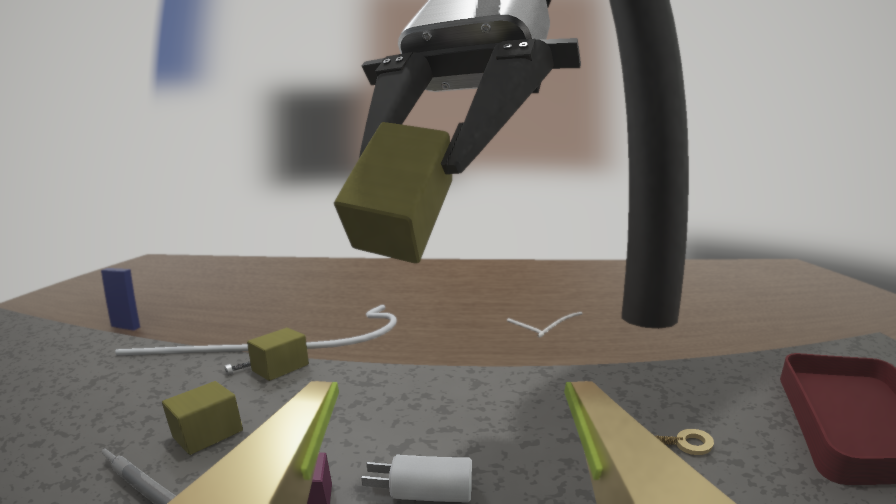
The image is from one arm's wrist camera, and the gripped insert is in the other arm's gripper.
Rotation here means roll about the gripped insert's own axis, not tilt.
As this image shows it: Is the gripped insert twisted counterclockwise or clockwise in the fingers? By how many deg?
Clockwise, 15°
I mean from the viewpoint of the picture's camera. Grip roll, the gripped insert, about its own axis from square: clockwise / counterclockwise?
Clockwise
